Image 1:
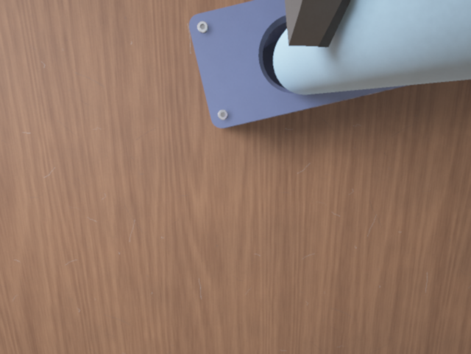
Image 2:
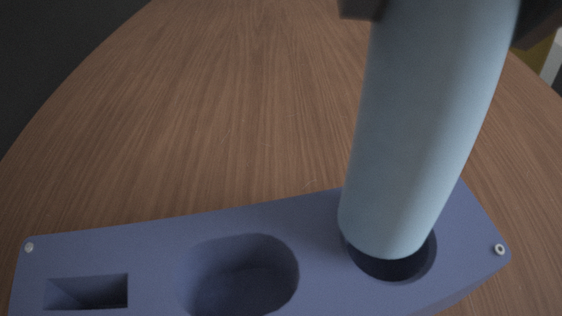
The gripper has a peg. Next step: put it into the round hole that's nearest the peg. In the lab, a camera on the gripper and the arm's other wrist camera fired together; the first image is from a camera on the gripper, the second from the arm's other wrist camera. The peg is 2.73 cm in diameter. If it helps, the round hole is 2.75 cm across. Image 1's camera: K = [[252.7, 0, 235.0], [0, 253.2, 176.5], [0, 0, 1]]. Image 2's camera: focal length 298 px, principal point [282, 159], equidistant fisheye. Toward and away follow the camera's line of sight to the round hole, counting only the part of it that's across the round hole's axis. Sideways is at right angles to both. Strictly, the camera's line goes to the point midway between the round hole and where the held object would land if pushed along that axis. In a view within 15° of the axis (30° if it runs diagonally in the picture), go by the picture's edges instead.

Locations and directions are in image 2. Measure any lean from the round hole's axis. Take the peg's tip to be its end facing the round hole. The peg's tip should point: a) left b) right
a
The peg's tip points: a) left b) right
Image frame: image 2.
b
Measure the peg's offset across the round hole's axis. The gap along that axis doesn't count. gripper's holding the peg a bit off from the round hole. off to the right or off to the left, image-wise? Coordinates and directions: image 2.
to the left
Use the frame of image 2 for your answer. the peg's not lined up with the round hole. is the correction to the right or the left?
to the right
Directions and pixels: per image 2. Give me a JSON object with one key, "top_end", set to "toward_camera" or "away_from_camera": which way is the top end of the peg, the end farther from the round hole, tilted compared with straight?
{"top_end": "away_from_camera"}
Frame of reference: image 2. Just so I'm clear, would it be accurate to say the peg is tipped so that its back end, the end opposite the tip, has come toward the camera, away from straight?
No
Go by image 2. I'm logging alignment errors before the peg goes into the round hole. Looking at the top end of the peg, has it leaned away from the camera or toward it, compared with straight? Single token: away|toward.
away
